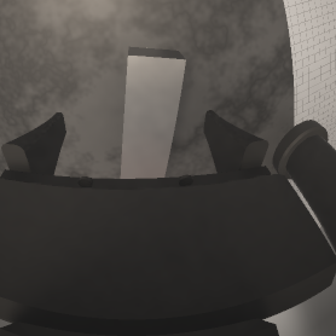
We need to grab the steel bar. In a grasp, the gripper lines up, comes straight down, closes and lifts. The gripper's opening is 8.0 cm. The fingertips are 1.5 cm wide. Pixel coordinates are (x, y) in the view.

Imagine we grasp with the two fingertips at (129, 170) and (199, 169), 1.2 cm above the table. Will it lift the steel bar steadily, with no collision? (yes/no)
no
